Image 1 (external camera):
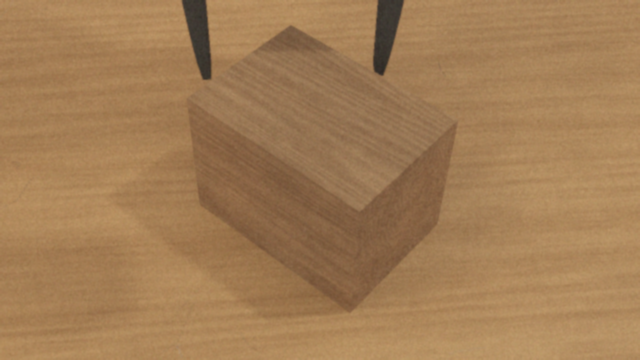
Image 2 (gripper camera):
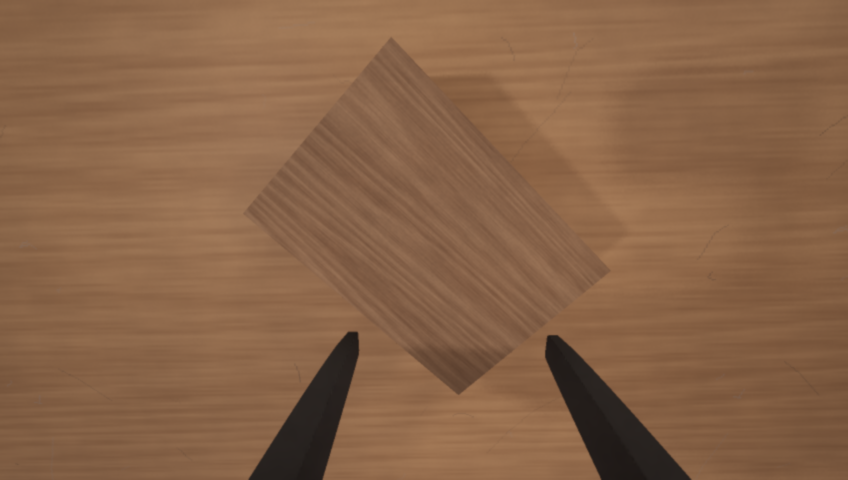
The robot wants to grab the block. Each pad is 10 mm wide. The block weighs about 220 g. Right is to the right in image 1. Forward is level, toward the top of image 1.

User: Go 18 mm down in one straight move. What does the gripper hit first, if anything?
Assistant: Nothing
